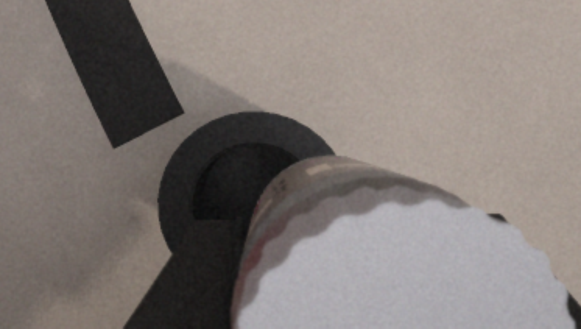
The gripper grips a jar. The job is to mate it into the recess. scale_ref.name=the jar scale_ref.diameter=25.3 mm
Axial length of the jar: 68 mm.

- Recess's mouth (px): [254, 207]
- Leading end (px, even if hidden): [328, 229]
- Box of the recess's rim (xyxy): [192, 145, 316, 266]
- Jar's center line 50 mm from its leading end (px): [372, 306]
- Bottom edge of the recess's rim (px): [254, 267]

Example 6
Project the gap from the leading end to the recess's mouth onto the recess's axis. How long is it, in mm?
Hard to tell when looking along the axis: probably 21 to 36 mm. A look from the side would help.
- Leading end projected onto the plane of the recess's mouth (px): [315, 207]
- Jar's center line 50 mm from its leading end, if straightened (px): [372, 306]

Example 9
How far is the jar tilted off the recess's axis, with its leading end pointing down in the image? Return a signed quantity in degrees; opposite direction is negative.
0

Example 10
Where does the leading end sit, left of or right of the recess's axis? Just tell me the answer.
Right

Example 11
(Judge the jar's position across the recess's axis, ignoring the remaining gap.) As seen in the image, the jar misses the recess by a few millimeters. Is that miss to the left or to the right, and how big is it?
To the right, 13.1 mm

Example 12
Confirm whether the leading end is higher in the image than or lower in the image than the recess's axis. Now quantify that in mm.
Lower, 0.2 mm
